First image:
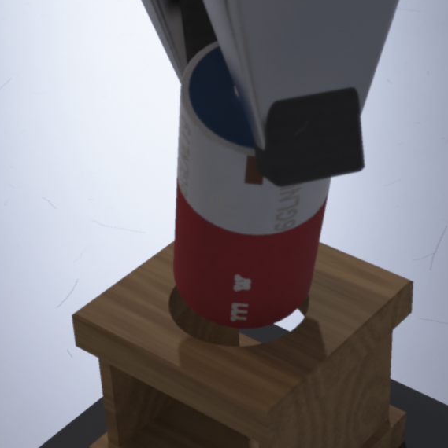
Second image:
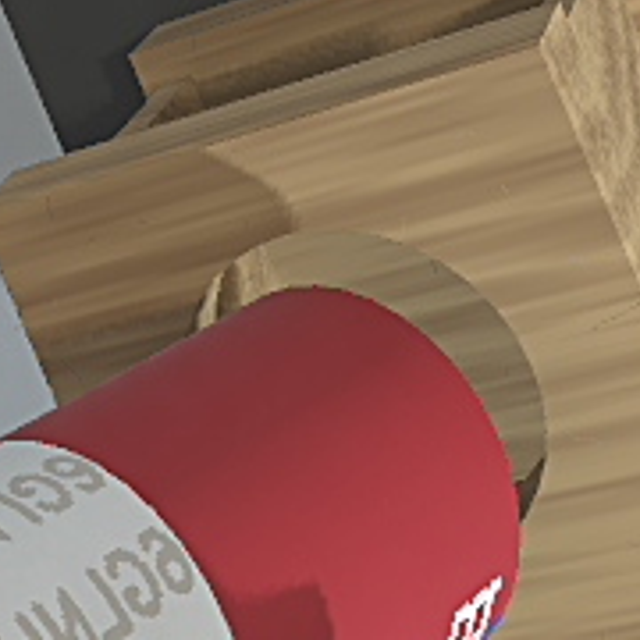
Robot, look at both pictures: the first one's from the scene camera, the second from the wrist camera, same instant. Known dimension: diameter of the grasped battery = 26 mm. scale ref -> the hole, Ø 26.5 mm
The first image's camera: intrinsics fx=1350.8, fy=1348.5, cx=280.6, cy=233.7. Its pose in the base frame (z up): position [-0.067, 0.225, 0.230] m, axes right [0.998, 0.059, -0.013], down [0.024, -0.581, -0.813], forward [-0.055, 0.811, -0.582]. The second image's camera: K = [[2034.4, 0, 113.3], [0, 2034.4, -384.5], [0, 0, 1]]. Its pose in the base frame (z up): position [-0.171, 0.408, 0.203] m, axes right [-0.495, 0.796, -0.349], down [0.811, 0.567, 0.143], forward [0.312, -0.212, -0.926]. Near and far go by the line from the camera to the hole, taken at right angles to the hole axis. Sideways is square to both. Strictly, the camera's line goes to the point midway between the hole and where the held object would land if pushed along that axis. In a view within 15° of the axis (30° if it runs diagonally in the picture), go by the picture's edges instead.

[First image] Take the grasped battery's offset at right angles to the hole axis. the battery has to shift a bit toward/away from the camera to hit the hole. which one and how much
toward, 2 mm
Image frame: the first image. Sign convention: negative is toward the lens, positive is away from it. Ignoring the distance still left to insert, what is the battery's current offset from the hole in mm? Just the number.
2
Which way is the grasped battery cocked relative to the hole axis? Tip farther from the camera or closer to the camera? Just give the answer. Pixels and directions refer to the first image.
Farther
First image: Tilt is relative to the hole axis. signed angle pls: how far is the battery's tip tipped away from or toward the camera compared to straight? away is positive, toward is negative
+19°
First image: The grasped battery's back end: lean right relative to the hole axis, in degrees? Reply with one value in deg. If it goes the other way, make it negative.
+5
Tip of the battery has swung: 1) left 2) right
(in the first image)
1
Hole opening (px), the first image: [238, 300]
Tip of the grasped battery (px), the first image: [242, 270]
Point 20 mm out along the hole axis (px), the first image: [235, 213]
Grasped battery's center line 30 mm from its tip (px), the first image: [254, 170]
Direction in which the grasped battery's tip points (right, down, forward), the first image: [-0.09, 0.58, 0.81]
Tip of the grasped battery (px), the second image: [351, 475]
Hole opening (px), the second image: [357, 407]
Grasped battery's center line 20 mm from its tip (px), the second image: [172, 600]
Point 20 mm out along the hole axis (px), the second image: [280, 570]
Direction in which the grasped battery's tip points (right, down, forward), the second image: [0.63, -0.05, 0.77]
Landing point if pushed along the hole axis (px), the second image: [371, 431]
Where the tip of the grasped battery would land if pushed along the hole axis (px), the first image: [243, 295]
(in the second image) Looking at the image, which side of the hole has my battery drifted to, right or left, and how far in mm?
Right, 2 mm
